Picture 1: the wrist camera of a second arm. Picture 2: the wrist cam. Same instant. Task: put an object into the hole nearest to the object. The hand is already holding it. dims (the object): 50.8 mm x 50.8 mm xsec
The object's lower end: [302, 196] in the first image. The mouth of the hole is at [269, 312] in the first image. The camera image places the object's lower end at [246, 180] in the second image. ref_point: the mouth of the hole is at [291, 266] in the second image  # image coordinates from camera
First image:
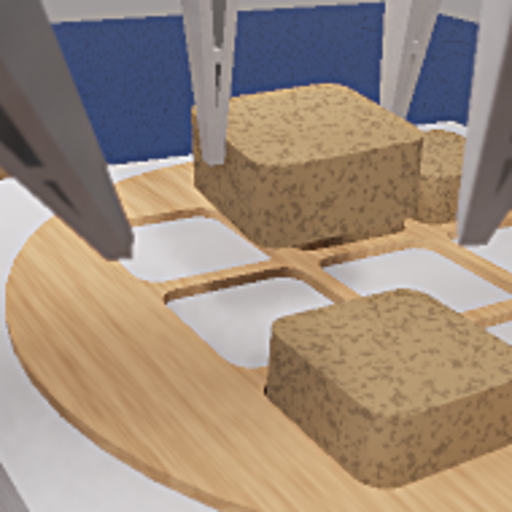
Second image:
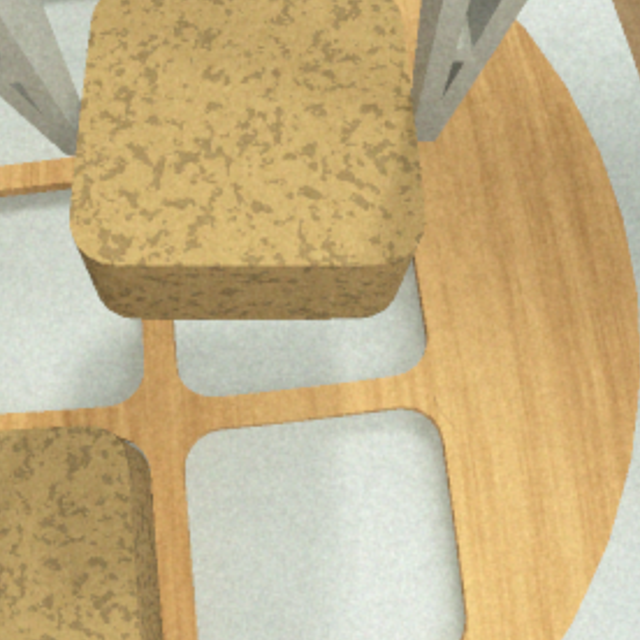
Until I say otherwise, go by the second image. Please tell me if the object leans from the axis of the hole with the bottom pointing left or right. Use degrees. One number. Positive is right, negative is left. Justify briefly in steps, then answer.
Bottom at [246, 180]
20 mm back along its center line: [247, 119]
If it were straight, that would be at [236, 125]
The difference has a component of 11.3 px right
At about 6.52 px/mm, that's 11.3 / 6.52 = 1.7 mm
Its top leans asin(1.7 / 20) = 5° that way, so its bottom points left
=> -5
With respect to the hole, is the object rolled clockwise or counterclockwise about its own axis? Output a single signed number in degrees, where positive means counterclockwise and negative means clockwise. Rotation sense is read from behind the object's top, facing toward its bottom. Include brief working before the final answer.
Across its bottom, its midline runs from [101, 180] to [392, 180]
Matched to the hole, that would run from [101, 192] to [390, 169]
So it's rolled about 5° clockwise
=> -5
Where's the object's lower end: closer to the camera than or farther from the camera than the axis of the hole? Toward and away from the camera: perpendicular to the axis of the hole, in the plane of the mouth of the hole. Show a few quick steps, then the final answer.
The second image: bottom at [246, 180], hole at [291, 266]
The first image: bottom at [302, 196], hole at [269, 312]
Let g be the gap along the axis, d the offset away from the second image's camera, and s the offset to the right in the second image
s ≈ -6.1 mm
In the second image it looks 15.5 mm out along the axis: 0.33 g + 0.94 d + 0.05 s = 15.5
In the first image it looks 33.7 mm out along the axis: 0.89 g - 0.38 d - 0.27 s = 33.7
Solving: g = 37.6 mm, d = 3.6 mm
=> Farther
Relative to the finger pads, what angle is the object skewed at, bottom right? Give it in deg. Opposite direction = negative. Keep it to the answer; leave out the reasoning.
-5
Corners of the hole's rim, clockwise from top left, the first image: [153, 293], [293, 263], [391, 331], [239, 373]
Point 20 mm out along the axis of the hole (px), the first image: [274, 251]
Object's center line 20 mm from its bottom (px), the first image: [304, 131]
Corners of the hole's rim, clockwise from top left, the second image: [162, 170], [393, 142], [433, 370], [177, 400]
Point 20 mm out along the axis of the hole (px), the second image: [288, 231]
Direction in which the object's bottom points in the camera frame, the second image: [0.01, 0.49, 0.87]
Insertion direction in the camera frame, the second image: [0.09, 0.44, 0.89]
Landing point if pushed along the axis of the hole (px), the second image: [261, 255]
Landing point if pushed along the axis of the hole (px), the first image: [292, 312]
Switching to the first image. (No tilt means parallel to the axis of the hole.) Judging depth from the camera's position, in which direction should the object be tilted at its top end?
Away from the camera's position
